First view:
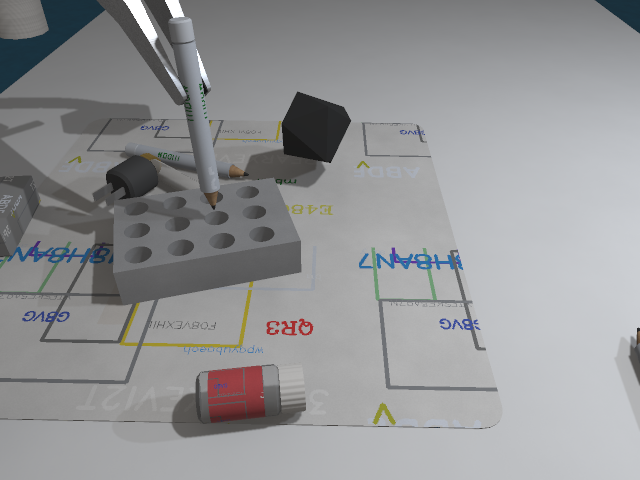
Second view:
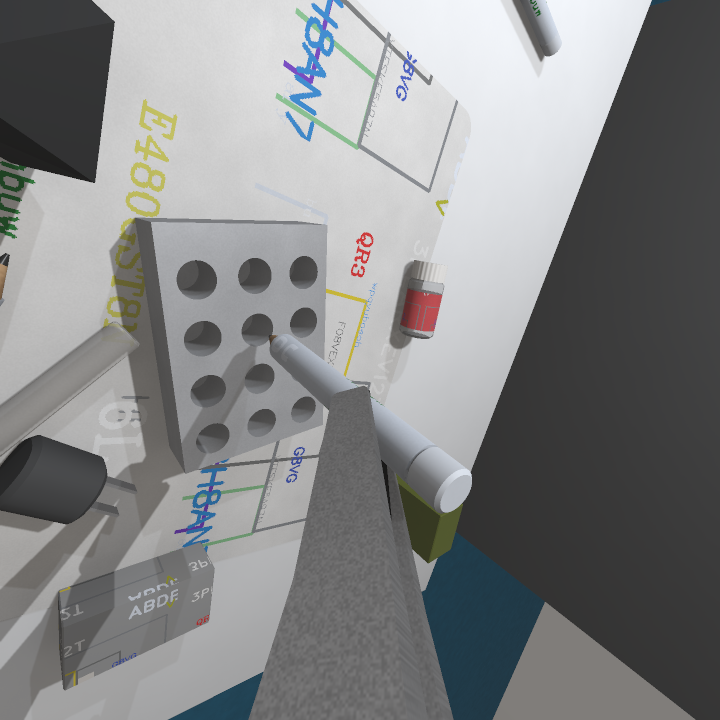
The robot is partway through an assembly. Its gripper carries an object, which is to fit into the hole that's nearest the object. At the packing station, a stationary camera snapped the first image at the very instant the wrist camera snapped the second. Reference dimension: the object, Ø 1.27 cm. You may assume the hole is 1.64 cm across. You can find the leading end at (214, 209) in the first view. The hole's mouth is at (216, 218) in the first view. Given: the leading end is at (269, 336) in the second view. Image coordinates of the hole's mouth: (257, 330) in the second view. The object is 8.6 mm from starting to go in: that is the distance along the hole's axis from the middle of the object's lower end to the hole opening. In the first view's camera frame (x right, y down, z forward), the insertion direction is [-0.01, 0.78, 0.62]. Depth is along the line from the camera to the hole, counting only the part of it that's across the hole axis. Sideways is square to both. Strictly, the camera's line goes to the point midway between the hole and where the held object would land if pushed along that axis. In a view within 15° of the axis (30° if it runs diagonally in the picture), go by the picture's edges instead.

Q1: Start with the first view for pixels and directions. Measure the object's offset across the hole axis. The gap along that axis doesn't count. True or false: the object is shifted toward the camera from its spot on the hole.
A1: True
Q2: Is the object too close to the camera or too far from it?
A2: Too close
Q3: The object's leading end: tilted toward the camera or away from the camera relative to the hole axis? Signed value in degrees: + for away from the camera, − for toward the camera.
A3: -5
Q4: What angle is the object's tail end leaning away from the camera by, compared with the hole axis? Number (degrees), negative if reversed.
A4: +5
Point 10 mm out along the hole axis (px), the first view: (214, 205)
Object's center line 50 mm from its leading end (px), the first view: (201, 138)
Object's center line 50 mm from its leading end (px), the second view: (320, 379)
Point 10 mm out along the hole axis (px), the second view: (267, 335)
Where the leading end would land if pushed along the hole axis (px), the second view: (261, 331)
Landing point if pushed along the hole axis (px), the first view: (215, 219)
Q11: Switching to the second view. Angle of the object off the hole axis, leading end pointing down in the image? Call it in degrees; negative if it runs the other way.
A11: -5
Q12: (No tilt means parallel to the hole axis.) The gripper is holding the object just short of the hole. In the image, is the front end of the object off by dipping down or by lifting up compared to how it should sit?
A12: up
